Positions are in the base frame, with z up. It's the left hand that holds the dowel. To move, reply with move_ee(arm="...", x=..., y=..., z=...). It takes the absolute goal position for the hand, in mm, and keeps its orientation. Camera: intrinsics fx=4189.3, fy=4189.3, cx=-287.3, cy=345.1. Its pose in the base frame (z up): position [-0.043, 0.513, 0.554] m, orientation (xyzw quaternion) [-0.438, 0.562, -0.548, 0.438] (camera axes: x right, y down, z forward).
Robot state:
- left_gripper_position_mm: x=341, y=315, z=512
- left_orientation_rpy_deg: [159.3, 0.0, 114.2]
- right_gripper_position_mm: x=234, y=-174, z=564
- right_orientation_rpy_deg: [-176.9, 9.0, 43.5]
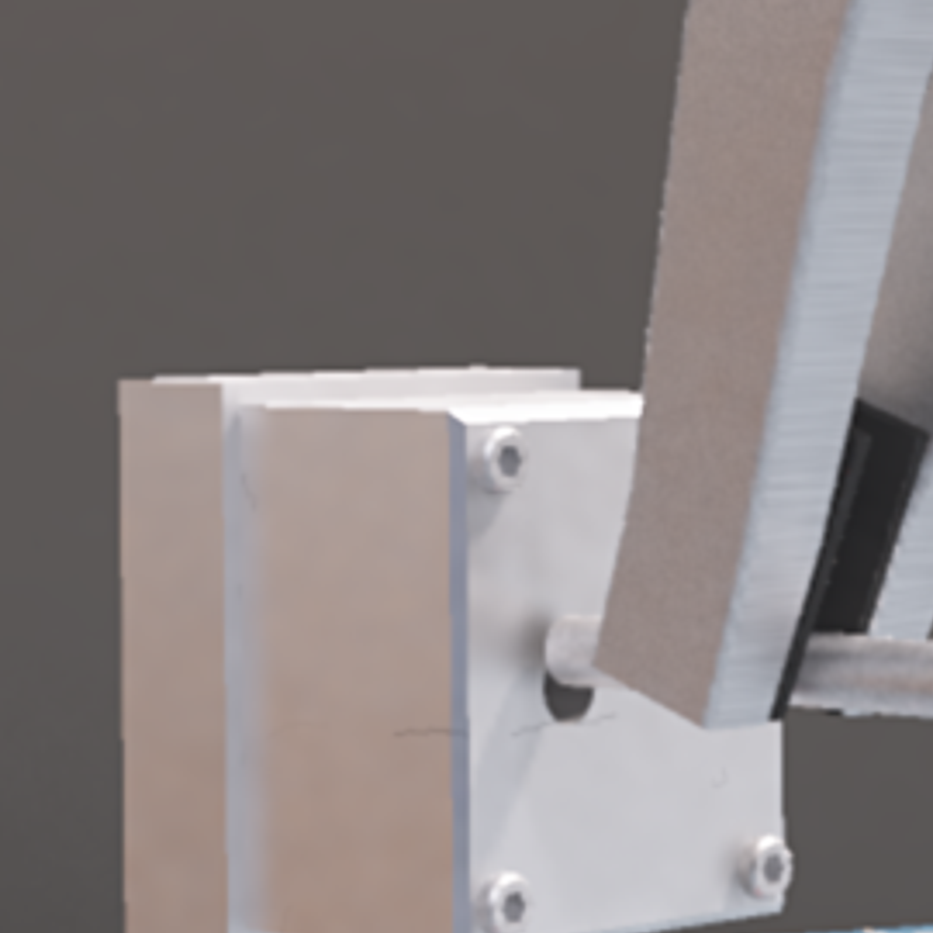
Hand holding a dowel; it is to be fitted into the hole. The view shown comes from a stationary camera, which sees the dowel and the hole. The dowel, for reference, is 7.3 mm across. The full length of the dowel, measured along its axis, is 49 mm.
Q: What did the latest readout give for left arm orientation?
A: [159.3, 0.0, 114.2]
